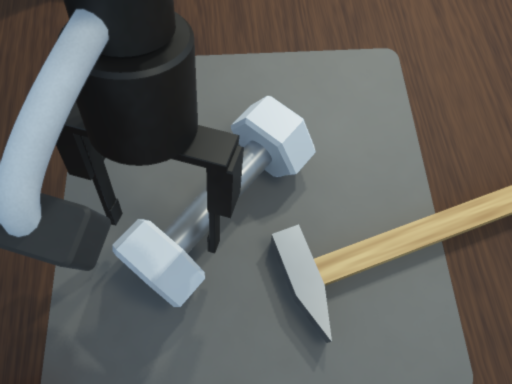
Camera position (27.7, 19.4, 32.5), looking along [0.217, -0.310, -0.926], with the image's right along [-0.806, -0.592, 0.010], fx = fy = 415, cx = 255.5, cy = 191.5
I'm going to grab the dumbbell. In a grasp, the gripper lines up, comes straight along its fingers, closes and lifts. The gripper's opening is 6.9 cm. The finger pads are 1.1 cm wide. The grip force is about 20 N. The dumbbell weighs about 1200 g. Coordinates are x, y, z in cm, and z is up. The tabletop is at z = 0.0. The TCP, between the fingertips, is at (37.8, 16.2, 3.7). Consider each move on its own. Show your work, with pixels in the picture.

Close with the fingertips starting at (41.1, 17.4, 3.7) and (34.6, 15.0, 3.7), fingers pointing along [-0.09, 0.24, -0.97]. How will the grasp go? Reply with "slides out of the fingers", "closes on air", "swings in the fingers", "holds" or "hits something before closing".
Open fingertips: (119, 219) and (210, 245)
Their height above the table: 3.7 cm
Way in: clear.
The fingers overlap it by 1.9 cm from their tips.
They meet a corner or a slope.
That's too steep for friction to hold.
Answer: slides out of the fingers

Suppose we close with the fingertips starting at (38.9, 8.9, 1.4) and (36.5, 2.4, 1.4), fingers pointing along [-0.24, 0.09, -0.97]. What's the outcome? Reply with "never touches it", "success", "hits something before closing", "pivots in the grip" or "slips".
Open fingertips: (218, 164) and (286, 125)
Their height above the table: 1.4 cm
Way in: clear.
The fingers overlap it by 4.5 cm from their tips.
Width at the pads: 3.7 cm
Once gripped, the pads press on it about 15° from head-on.
Weight: about 1200 g
Center of mass: (218, 196)
That's more twist than the pads can resist.
Answer: pivots in the grip
